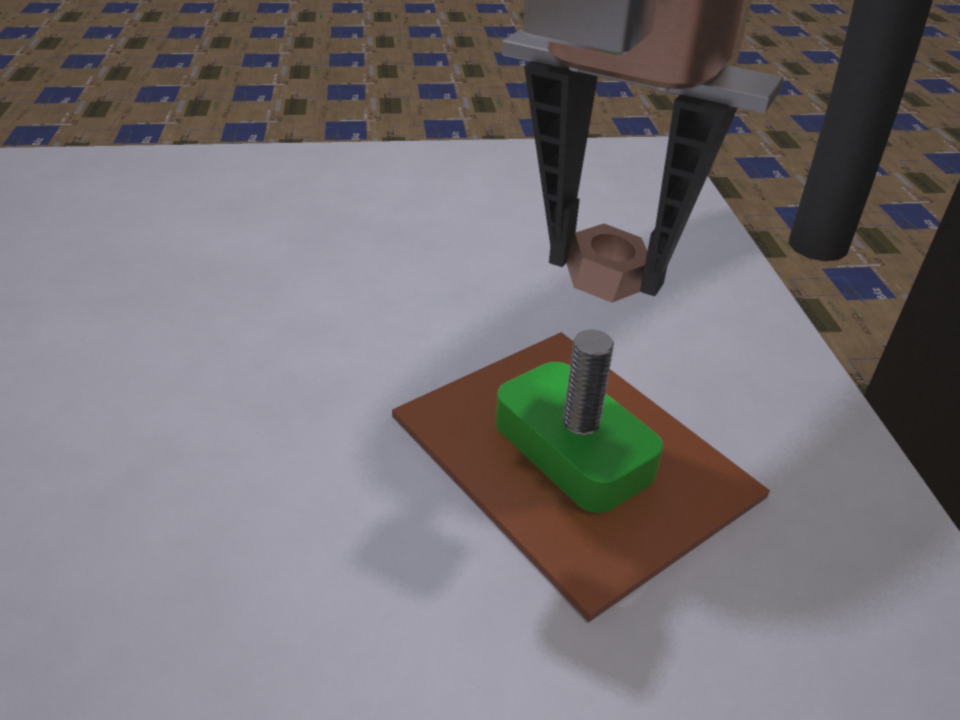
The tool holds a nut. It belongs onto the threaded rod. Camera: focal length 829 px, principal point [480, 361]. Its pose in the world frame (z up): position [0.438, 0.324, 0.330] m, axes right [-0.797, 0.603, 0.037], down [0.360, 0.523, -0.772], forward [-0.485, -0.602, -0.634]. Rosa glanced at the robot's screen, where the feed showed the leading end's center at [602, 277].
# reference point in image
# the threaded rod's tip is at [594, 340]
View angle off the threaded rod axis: 52.8°

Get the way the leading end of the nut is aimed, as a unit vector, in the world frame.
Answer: [0.06, -0.14, -0.99]

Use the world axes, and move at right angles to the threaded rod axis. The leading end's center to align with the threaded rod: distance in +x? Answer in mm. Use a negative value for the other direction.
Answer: 1.4
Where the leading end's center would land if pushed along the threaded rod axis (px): [593, 337]
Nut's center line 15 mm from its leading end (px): [611, 250]

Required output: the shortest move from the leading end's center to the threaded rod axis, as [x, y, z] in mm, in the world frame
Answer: [1.4, 1.9, 0.0]

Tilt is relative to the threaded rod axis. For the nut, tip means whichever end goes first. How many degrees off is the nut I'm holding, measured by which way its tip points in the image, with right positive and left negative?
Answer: -8.2°

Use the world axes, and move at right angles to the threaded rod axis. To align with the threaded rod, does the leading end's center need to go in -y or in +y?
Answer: +y

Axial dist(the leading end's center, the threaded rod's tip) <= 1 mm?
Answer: No

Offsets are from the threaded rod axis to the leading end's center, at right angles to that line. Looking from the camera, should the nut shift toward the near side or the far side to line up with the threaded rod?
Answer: Near side

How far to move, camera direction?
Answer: 2.3 mm toward the camera.
